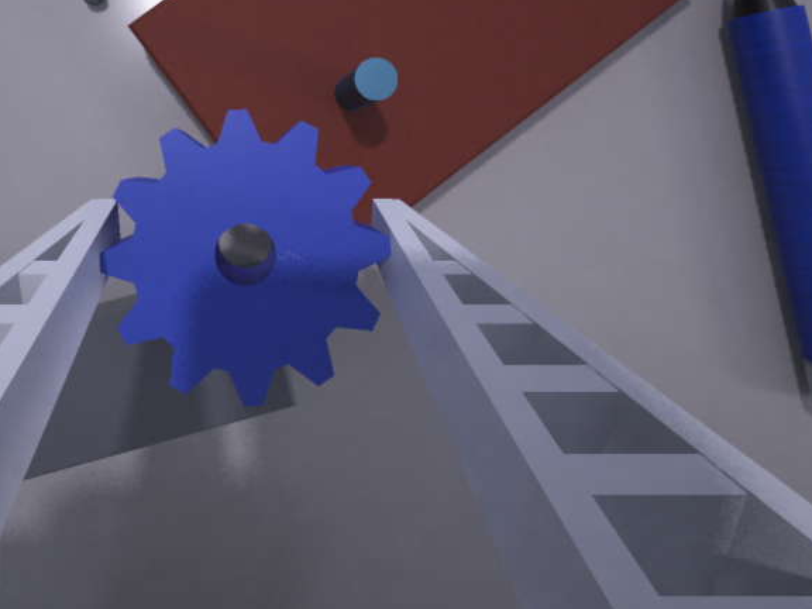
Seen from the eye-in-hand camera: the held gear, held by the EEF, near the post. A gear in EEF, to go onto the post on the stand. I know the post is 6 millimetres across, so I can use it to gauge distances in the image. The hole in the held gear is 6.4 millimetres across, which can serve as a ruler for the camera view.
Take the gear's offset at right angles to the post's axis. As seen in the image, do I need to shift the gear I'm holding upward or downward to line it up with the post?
upward
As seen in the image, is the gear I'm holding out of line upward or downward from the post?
downward
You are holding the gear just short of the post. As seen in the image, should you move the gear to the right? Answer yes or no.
Yes
